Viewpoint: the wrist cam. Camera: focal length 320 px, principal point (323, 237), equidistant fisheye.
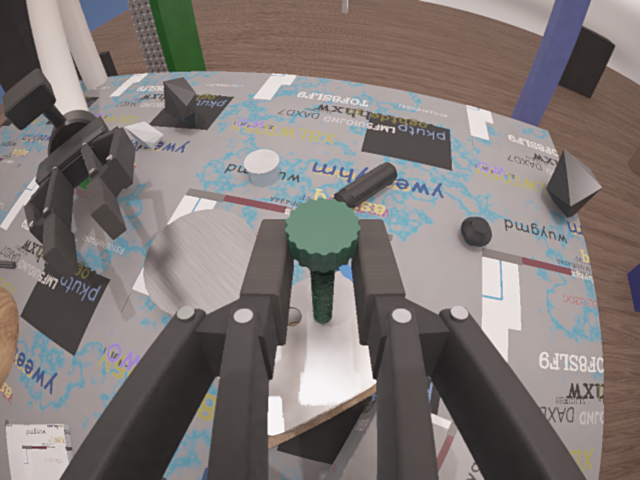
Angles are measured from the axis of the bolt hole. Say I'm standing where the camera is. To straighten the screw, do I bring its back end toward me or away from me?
Toward

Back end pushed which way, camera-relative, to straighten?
Toward the camera.

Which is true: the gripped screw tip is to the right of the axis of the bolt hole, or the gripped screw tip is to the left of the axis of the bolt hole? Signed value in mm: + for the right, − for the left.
15.6

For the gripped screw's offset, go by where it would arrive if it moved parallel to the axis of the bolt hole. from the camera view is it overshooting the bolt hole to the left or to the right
to the right

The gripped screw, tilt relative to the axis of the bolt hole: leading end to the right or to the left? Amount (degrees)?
0 degrees

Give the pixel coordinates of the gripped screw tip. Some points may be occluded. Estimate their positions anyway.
(322, 315)

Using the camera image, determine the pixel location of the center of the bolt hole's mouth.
(291, 316)

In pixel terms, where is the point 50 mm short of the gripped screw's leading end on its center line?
(322, 259)

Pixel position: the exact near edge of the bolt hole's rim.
(292, 326)

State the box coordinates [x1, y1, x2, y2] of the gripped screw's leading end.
[313, 306, 332, 324]

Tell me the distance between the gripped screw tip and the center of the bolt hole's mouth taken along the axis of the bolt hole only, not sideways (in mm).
0.5 mm

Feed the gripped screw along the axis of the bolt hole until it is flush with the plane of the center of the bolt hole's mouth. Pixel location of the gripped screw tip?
(322, 315)
